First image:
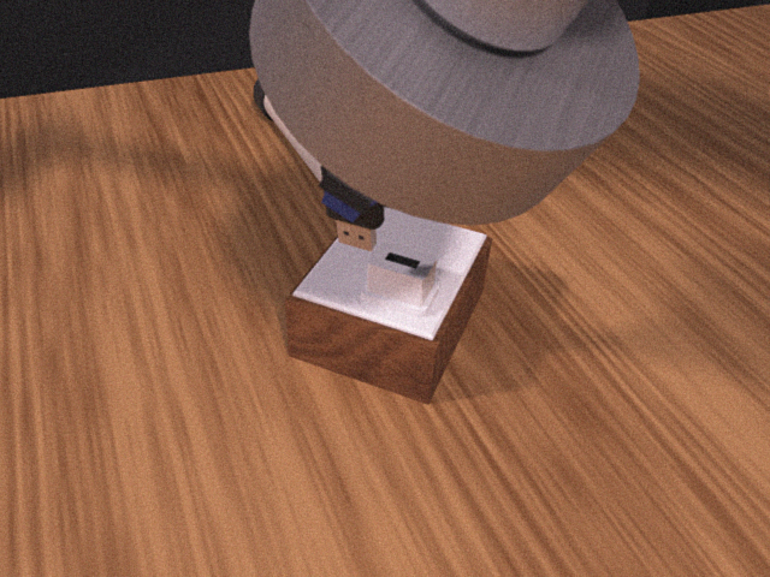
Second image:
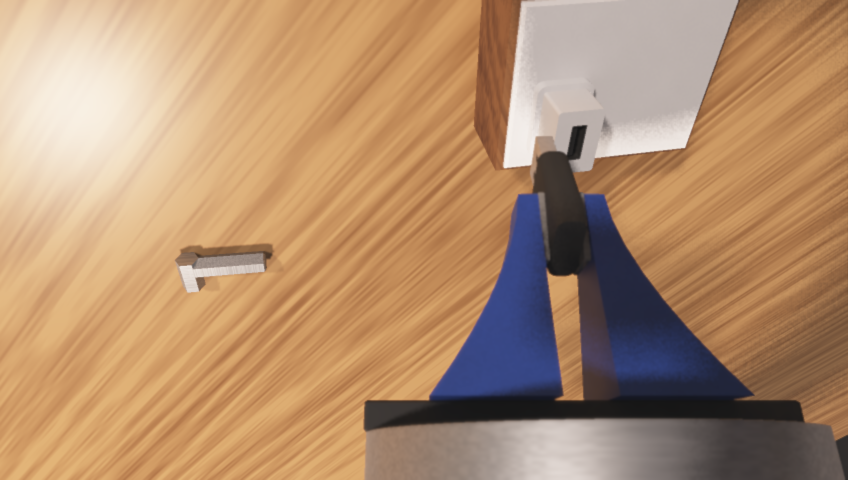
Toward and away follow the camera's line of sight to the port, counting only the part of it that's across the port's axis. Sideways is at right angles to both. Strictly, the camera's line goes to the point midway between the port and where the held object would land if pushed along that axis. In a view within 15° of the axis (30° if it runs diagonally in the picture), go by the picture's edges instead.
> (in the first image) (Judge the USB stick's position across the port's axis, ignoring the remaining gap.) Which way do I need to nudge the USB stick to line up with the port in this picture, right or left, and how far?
Right, 15.8 mm

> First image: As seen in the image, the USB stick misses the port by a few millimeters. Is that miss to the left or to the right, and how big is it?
To the left, 15.8 mm

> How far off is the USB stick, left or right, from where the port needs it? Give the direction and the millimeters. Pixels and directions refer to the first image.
15.8 mm left

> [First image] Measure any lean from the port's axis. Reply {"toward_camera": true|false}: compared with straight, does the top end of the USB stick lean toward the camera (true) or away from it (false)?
{"toward_camera": true}

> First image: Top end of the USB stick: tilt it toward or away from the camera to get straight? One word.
away

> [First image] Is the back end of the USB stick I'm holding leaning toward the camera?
Yes.

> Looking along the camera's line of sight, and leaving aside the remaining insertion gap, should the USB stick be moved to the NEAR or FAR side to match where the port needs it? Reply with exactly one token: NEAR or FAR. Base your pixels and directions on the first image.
FAR

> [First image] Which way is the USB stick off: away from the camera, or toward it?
toward

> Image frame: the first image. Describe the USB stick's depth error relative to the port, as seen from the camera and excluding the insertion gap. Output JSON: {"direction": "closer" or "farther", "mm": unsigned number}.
{"direction": "closer", "mm": 14.3}

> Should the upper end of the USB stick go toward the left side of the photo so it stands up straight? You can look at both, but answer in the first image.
No

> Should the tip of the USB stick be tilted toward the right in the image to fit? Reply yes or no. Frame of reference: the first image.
no

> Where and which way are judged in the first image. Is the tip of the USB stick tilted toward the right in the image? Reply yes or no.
yes
